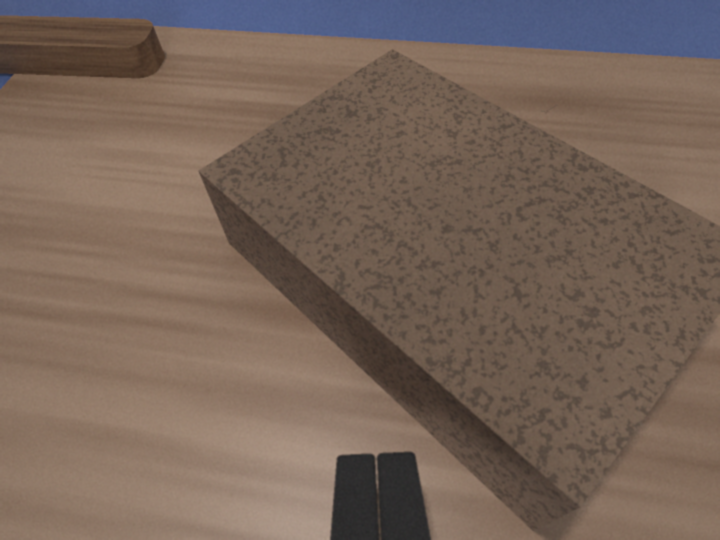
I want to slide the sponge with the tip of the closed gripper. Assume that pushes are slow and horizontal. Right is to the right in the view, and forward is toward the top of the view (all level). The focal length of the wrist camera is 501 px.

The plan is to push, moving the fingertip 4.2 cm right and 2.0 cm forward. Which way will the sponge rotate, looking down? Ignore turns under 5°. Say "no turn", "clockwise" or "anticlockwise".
anticlockwise

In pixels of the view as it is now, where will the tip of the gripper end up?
[595, 360]

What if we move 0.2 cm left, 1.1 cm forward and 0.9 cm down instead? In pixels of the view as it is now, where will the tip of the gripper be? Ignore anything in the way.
[367, 425]

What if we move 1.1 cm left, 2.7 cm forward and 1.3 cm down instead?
[324, 359]
